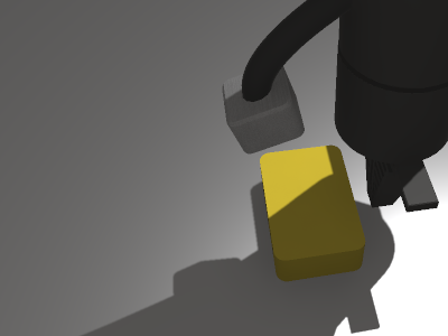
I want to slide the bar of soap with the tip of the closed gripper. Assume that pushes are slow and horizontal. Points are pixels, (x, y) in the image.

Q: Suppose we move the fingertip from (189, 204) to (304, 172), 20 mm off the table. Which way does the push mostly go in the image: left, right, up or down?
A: right

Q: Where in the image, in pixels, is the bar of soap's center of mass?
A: (309, 209)

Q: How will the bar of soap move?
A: It slides, and turns clockwise by about 30° (seen from above).
